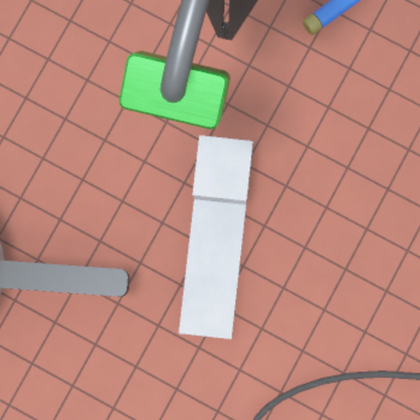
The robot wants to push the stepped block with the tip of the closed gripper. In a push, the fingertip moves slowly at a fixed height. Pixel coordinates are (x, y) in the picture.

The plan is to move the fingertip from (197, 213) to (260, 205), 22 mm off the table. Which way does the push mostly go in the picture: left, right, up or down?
right

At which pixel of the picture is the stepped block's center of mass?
(218, 211)

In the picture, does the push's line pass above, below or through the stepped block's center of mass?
Through it

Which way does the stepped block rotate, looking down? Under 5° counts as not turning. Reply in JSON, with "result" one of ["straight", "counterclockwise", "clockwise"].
{"result": "straight"}
